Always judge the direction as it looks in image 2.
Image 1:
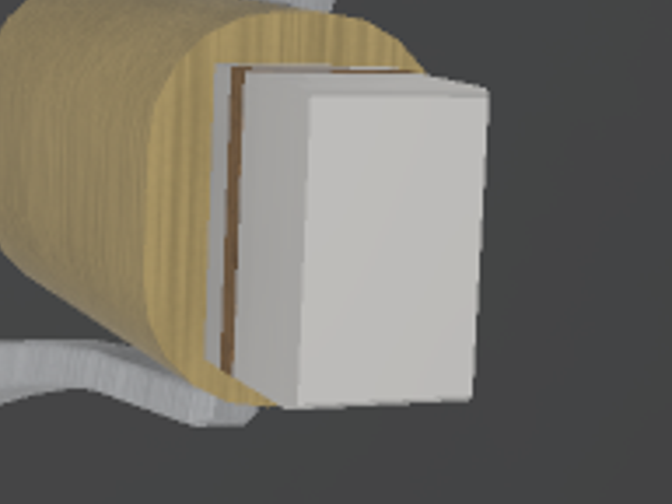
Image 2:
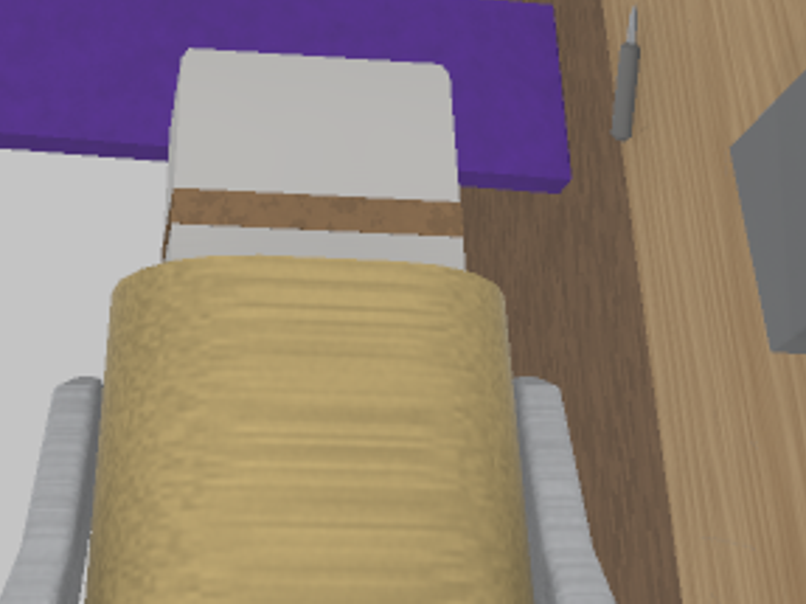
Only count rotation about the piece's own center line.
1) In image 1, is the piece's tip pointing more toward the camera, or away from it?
toward

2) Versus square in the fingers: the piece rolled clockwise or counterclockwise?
clockwise

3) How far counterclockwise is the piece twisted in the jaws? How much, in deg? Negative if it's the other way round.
-9
